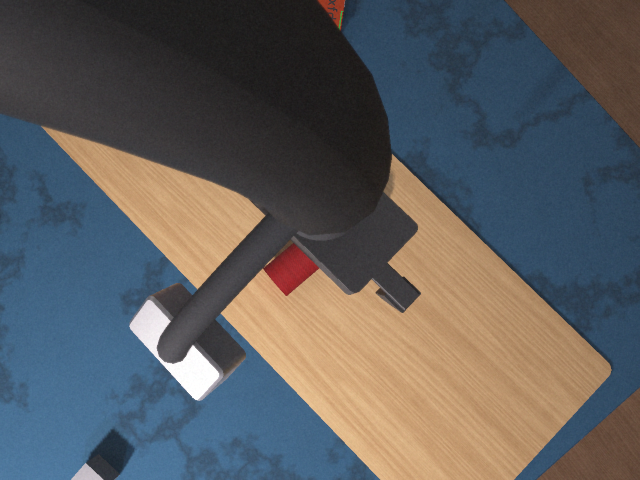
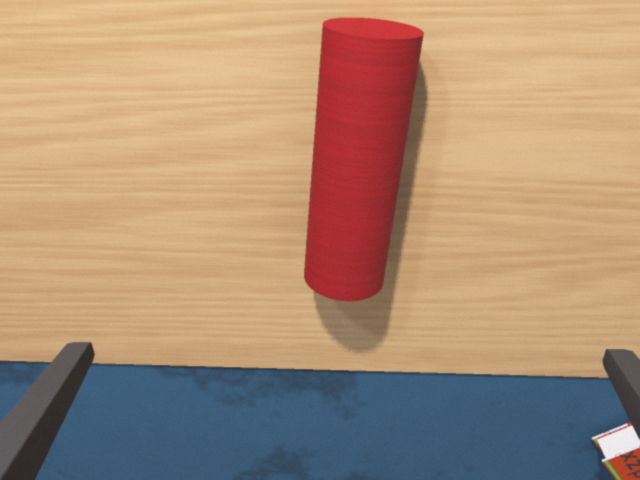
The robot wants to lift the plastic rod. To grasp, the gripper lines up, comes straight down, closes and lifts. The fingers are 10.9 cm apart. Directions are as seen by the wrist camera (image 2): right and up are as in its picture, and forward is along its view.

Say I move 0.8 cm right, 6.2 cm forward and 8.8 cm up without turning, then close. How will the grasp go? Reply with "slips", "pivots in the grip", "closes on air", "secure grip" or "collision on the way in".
secure grip

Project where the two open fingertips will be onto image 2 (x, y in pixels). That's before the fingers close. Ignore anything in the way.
(193, 42) and (533, 39)
